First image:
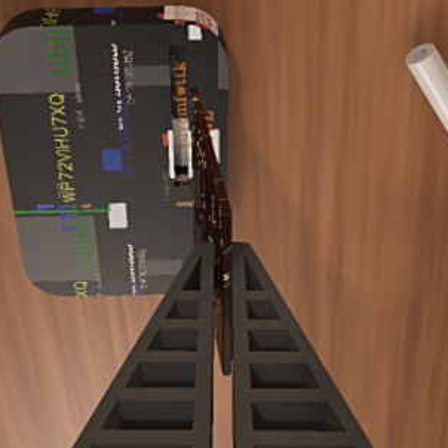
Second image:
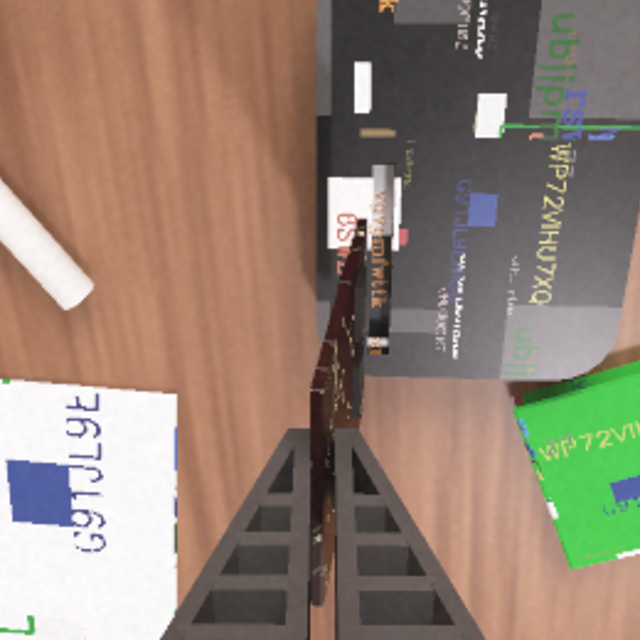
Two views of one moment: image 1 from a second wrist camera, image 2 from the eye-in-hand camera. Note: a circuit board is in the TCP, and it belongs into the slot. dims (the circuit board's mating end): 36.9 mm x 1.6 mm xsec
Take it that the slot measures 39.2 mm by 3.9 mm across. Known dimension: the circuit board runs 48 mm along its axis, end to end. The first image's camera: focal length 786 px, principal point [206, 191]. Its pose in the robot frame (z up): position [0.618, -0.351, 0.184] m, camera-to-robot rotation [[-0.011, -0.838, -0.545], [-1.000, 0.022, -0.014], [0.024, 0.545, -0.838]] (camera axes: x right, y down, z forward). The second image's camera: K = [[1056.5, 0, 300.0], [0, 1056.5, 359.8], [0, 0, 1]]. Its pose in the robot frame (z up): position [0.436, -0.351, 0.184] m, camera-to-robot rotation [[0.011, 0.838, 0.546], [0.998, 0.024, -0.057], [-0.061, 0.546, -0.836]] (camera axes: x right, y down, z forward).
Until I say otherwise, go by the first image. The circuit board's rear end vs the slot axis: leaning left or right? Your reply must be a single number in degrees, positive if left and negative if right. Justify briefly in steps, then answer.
Leading end at [195, 161]
30 mm back along its center line: [213, 240]
If it were straight, that would be at [196, 241]
The difference has a component of 16.3 px right
At about 5.17 px/mm, that's 16.3 / 5.17 = 3.2 mm
Its rear end leans asin(3.2 / 30) = 6° that way, so its leading end points left
=> -6
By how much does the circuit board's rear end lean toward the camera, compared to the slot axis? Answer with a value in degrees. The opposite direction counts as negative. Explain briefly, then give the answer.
If it were straight, the circuit board would be seen about 31° from end-on
It's seen about 31° from end-on
Its rear end leans 31 - 31 = 0°
=> 0
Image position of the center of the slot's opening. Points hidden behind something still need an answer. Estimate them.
[179, 119]
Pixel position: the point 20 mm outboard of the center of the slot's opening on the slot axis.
[179, 161]
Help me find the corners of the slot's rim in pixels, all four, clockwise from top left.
[168, 45], [185, 44], [189, 186], [174, 186]
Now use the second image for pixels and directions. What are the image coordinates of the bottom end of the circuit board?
[360, 318]
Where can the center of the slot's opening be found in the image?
[381, 264]
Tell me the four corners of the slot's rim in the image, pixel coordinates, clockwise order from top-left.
[373, 163], [396, 163], [388, 354], [367, 354]
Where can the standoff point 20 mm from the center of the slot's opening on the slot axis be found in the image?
[381, 320]
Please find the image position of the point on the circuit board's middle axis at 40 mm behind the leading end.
[326, 467]
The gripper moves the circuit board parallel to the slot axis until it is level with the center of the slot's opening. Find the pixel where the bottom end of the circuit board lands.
[362, 262]
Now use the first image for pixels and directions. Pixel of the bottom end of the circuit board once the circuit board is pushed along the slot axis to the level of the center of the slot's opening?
[194, 120]
